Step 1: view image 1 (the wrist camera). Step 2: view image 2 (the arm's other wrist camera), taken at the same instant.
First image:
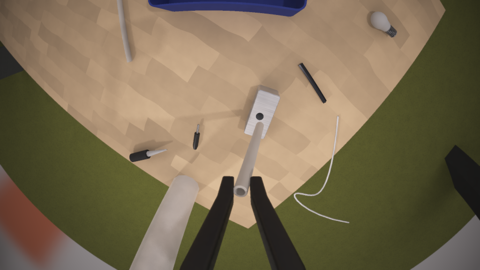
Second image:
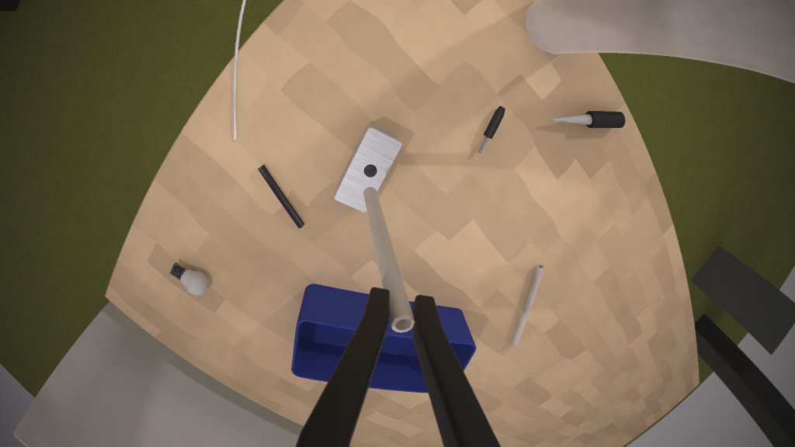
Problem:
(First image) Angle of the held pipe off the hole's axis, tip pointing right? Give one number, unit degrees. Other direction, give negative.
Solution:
5.6
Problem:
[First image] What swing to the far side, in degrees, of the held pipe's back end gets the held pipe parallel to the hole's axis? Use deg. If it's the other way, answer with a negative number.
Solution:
4.7
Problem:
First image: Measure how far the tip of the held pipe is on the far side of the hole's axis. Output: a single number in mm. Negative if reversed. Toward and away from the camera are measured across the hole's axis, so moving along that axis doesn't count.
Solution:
-5
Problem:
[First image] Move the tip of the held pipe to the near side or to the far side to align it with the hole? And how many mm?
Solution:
Far side, 5 mm
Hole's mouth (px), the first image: [259, 116]
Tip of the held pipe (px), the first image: [259, 125]
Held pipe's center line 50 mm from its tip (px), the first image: [255, 142]
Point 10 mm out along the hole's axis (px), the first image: [259, 119]
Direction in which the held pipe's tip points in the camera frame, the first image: [0.19, -0.38, 0.91]
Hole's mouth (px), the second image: [370, 170]
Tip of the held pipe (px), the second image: [370, 193]
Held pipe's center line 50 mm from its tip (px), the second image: [378, 226]
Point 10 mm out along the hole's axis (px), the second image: [370, 173]
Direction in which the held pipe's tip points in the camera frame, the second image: [-0.17, -0.49, 0.85]
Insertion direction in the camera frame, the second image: [-0.09, -0.41, 0.91]
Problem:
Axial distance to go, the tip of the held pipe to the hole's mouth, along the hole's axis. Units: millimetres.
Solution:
Unclear at this size: about 19 to 50 mm. A closer look would help.
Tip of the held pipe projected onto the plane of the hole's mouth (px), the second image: [369, 176]
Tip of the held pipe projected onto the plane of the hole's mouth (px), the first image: [259, 113]
